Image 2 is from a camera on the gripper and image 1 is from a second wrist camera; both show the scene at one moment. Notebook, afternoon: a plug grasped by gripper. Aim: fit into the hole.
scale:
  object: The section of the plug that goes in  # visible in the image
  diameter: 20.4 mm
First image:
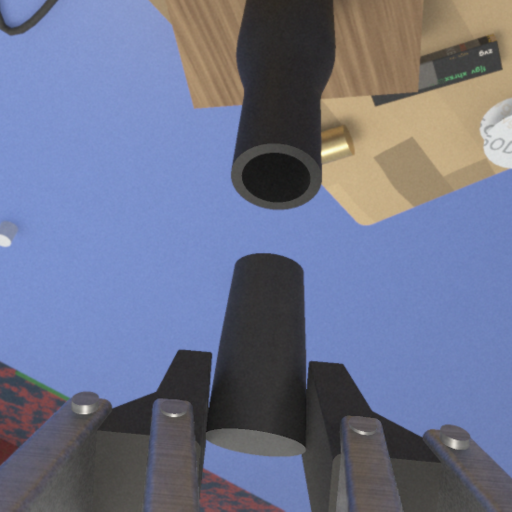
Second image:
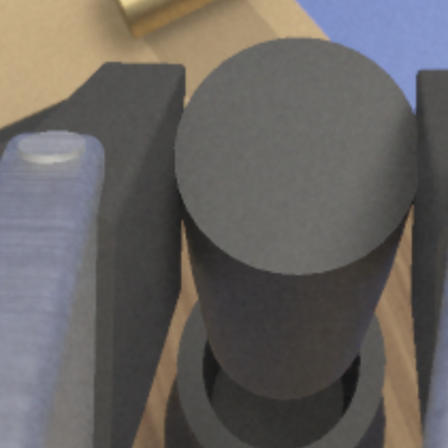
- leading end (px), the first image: (268, 270)
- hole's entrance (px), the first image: (275, 178)
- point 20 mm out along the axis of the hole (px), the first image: (272, 227)
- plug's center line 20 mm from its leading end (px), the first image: (262, 346)
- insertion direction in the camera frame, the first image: [0.13, -0.65, 0.75]
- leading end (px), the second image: (286, 310)
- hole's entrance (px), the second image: (281, 361)
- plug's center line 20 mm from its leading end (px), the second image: (292, 240)
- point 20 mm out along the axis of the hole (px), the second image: (284, 335)
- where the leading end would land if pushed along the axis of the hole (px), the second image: (281, 359)
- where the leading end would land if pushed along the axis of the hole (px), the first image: (275, 179)

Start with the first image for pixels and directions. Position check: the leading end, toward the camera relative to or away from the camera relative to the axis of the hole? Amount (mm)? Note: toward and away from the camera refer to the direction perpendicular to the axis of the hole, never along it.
0.2 mm away

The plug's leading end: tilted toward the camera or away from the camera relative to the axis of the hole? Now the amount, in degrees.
9° toward

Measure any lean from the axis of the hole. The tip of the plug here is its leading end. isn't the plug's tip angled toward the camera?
yes
